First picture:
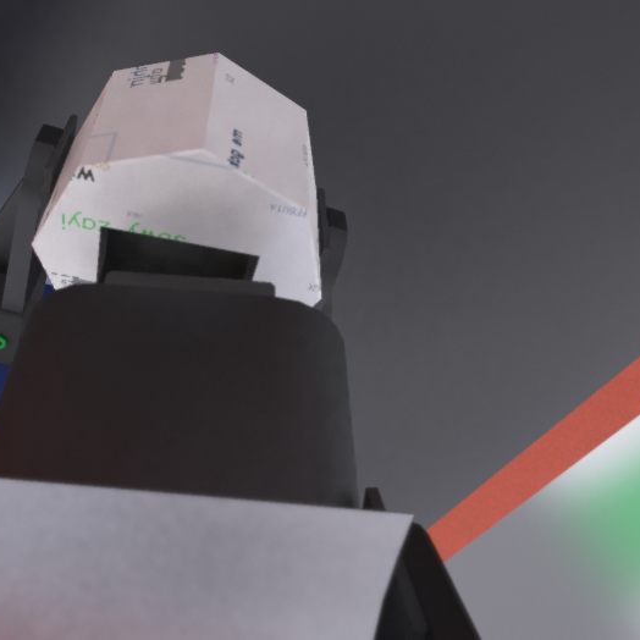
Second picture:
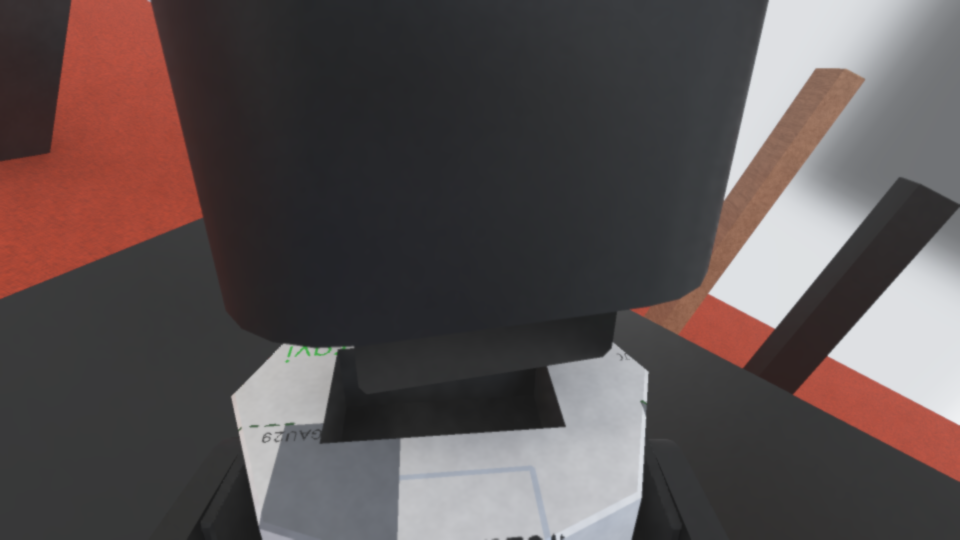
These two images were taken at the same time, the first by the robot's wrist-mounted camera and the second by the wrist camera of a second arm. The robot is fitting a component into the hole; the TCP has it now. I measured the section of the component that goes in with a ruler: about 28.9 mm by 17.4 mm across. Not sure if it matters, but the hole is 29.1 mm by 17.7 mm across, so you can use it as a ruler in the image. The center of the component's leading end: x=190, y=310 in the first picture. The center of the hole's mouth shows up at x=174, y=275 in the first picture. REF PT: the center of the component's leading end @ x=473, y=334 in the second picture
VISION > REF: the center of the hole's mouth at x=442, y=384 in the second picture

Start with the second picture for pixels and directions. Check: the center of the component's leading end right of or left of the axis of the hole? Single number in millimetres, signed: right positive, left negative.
4.0

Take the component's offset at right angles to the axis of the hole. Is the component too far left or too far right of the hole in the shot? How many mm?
Right, 4.0 mm

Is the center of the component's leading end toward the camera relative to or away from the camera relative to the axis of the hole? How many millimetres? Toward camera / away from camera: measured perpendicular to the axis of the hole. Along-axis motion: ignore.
Away, 0.2 mm

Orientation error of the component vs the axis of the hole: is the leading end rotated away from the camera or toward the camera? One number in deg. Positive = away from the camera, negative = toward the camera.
-2

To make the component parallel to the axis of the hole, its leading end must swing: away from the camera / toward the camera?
Away

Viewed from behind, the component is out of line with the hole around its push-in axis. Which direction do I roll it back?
Clockwise

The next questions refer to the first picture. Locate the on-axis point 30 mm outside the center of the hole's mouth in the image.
x=151, y=406

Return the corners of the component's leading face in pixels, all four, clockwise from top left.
x=112, y=270, x=270, y=282, x=262, y=347, x=118, y=336

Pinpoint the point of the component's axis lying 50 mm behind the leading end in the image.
x=154, y=581

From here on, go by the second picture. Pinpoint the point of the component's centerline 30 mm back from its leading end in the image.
x=473, y=84

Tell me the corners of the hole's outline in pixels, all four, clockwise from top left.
x=337, y=348, x=538, y=338, x=566, y=427, x=319, y=443

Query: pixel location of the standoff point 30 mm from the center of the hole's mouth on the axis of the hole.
x=436, y=166

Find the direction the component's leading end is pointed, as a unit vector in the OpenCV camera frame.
[-0.01, 0.88, 0.47]

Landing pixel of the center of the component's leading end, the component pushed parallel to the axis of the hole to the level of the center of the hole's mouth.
x=472, y=383

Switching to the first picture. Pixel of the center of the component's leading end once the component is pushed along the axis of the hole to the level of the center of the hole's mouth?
x=194, y=279

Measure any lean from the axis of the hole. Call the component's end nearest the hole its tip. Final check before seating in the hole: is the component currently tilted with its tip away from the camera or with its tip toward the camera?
It is tilted with its tip 2° away from the camera.

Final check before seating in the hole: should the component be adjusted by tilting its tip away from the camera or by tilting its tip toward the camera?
It should be adjusted by tilting its tip 2° toward the camera.
